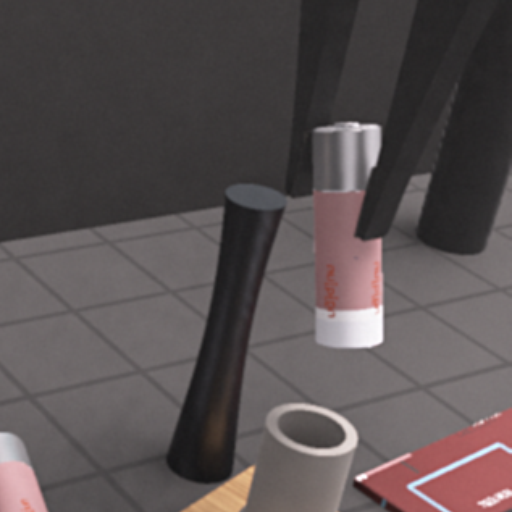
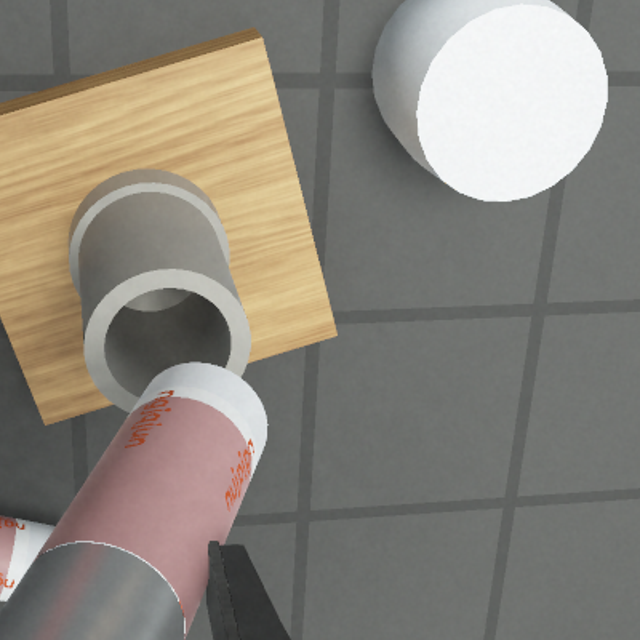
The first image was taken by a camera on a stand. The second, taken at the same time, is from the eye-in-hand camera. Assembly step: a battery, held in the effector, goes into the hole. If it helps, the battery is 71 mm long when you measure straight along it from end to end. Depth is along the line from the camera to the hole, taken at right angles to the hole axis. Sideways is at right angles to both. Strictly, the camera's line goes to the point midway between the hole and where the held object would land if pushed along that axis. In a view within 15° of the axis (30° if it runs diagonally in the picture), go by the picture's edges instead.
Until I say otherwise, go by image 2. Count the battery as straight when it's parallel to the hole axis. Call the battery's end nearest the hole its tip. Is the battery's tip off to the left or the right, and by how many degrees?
The right, 20.2°

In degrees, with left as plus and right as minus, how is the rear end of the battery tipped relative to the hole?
+20.2°

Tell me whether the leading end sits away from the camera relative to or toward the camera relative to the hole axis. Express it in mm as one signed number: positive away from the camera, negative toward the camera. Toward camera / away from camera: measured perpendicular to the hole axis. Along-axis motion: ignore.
-3

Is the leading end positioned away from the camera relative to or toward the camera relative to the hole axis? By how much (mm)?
3 mm toward

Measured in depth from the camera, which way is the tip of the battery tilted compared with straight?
Away from the camera

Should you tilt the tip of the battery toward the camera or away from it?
toward

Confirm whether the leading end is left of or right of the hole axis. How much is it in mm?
3 mm right
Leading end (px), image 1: (348, 341)
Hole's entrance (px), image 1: (311, 428)
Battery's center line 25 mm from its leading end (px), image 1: (347, 266)
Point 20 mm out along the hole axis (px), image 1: (324, 380)
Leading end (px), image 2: (203, 421)
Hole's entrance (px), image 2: (168, 346)
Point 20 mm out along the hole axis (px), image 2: (178, 397)
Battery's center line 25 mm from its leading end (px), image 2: (160, 503)
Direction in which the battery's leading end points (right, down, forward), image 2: [0.20, -0.43, 0.88]
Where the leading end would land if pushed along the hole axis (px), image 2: (181, 327)
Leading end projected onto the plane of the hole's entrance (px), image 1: (324, 430)
